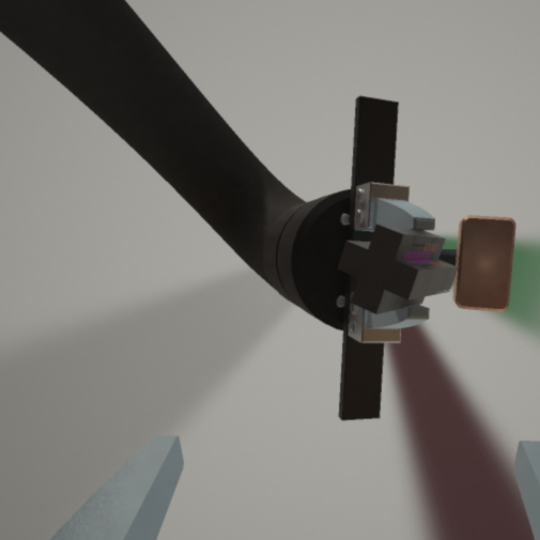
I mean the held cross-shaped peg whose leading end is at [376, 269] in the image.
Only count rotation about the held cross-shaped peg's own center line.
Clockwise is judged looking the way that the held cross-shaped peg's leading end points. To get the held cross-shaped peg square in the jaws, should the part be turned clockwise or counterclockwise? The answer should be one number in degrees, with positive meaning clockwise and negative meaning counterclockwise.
+17
